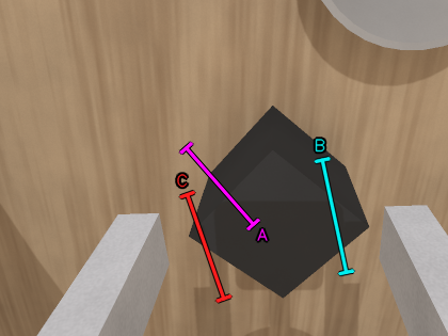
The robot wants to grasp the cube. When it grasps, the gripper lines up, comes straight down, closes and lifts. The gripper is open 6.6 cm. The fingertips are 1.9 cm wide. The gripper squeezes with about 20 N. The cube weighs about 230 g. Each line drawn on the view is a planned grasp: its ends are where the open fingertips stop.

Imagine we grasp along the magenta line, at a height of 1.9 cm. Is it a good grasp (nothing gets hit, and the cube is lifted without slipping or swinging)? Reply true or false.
false
